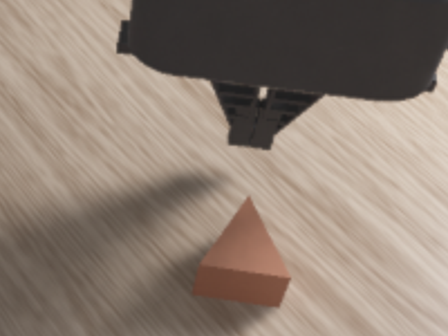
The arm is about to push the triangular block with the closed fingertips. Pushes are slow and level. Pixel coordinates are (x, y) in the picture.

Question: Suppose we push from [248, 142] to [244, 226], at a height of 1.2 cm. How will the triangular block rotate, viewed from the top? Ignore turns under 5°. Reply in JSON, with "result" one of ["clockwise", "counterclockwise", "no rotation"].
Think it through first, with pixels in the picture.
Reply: In the picture, it goes mostly down.
The center of mass is at [241, 260]. Projected to the push's height, it's at [242, 256].
The push's line passes through the center of mass.
Pushing down, through the center of mass, slides it with almost no turn.
Answer: {"result": "no rotation"}
